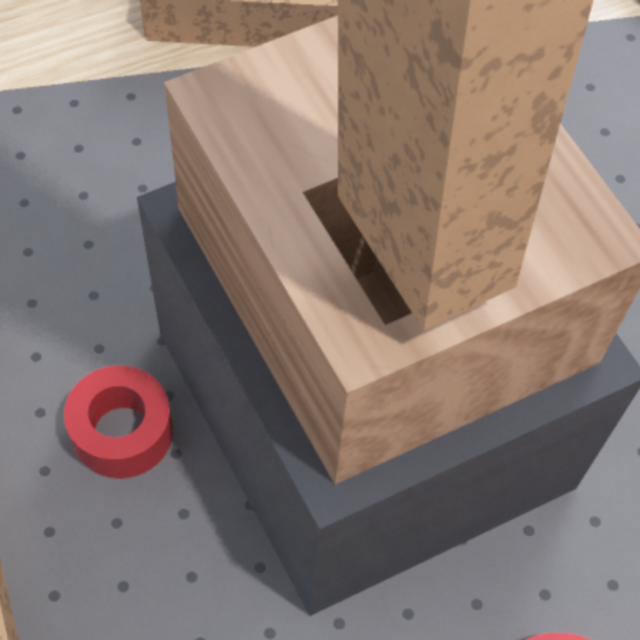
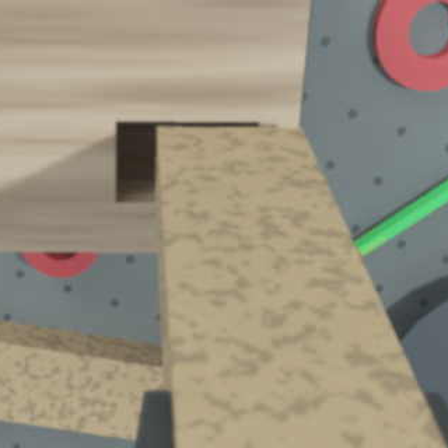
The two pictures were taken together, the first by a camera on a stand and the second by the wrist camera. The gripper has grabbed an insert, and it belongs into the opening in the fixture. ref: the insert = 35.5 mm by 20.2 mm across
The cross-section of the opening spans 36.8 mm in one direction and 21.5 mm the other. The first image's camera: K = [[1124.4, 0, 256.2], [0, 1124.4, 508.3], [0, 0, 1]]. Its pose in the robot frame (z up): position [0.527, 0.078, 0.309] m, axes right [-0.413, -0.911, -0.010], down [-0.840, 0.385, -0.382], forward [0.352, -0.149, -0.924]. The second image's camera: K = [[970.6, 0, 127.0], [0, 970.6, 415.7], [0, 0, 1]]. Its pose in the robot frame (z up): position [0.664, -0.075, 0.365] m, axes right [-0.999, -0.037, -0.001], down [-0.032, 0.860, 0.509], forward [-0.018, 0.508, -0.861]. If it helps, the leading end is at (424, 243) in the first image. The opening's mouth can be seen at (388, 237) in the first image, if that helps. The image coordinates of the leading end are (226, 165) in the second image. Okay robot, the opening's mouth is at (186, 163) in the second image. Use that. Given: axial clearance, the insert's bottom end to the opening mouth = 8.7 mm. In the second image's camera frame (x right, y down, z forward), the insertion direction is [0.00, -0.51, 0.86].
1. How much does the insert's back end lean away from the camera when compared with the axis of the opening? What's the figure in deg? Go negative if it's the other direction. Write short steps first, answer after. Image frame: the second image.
If it were straight, the insert would be seen about 17° from end-on
It's seen about 20° from end-on
Its back end leans 20 - 17 = 3° away from the camera, so its leading end points toward the camera
Answer: 3

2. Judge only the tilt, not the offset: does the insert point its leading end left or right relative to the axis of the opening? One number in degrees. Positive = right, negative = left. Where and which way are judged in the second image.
1
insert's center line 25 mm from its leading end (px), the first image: (434, 162)
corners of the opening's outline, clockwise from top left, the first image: (302, 192), (390, 155), (477, 285), (385, 325)
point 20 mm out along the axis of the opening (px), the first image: (398, 174)
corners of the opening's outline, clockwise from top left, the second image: (115, 121), (259, 121), (253, 203), (115, 202)
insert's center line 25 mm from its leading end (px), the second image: (234, 203)
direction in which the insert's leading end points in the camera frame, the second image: [0.01, -0.56, 0.83]
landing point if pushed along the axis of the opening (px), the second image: (223, 156)
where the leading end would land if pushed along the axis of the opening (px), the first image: (418, 269)

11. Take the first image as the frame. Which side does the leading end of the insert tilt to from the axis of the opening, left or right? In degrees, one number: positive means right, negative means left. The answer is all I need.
3
